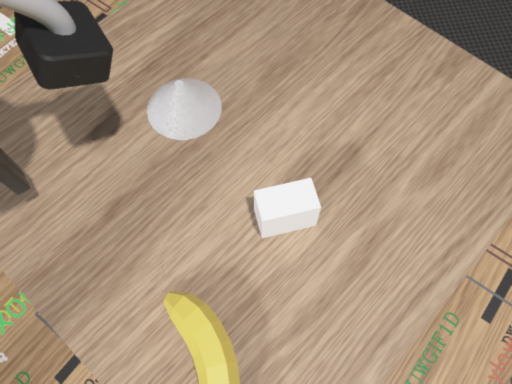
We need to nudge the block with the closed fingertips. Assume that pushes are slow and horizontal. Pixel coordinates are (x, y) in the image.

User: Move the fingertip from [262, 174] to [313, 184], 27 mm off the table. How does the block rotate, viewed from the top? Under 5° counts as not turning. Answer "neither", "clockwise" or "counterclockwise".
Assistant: clockwise
